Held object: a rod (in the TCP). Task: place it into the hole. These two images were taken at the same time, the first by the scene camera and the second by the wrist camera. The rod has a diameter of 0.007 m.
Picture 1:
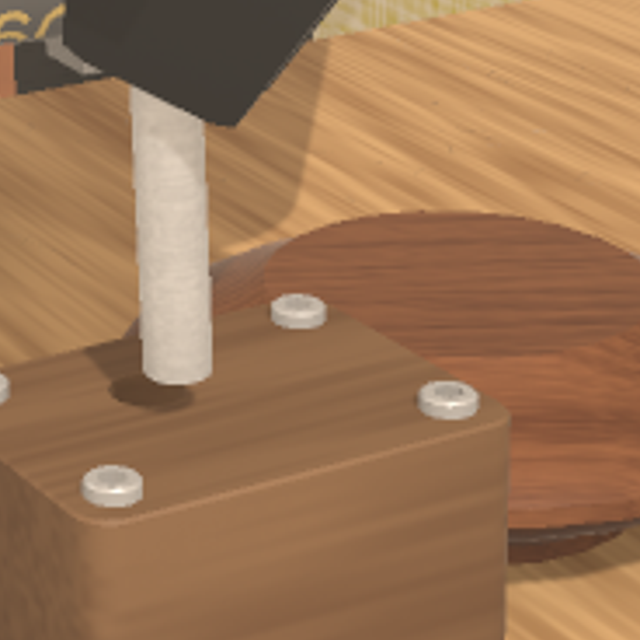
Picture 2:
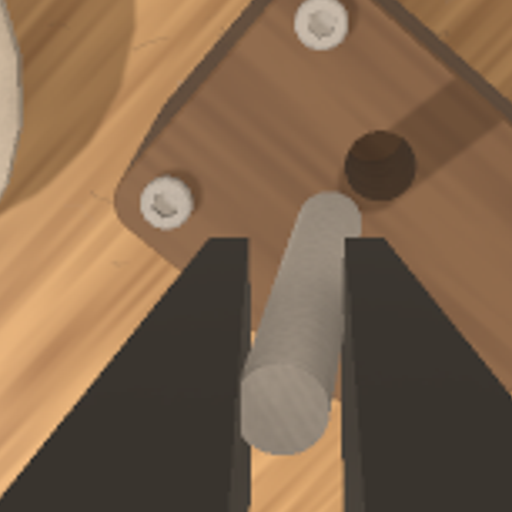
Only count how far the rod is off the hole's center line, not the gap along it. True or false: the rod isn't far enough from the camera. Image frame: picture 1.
True

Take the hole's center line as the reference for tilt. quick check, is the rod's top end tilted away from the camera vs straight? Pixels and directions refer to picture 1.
no

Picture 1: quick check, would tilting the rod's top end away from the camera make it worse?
no

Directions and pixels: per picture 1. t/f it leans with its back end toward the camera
true

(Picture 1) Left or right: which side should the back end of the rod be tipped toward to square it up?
Right

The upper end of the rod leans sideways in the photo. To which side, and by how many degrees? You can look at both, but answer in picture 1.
Left, 1.6°

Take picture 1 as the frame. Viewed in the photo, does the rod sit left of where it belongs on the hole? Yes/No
No

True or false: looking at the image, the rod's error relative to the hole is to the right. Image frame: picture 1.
True
